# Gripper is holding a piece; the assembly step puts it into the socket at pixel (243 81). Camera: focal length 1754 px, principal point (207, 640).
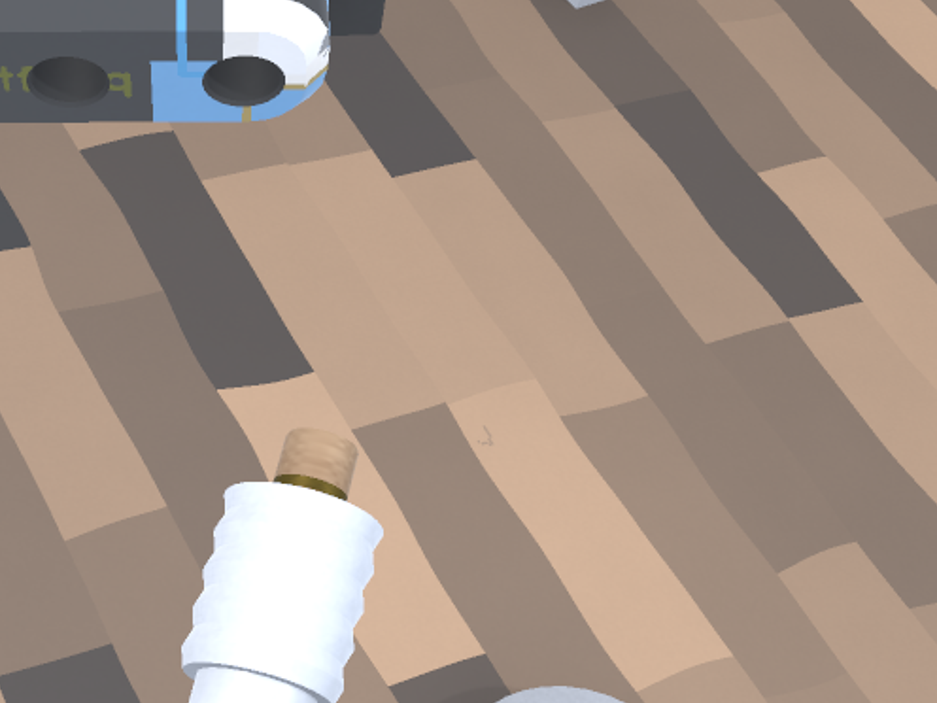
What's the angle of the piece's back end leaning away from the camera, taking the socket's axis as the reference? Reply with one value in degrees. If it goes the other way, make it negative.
+3
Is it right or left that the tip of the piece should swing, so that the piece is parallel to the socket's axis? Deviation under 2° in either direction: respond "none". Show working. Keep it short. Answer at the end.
Tip at (322, 443)
20 mm back along its center line: (269, 642)
If it were straight, that would be at (328, 645)
The difference has a component of 59.1 px left
At about 10.97 px/mm, that's 59.1 / 10.97 = 5.4 mm
Its back end leans asin(5.4 / 20) = 16° that way, so its tip points right
Final answer: Left
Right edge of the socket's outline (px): (281, 80)
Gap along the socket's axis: 39.7 mm
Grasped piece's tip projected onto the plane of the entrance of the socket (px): (311, 84)
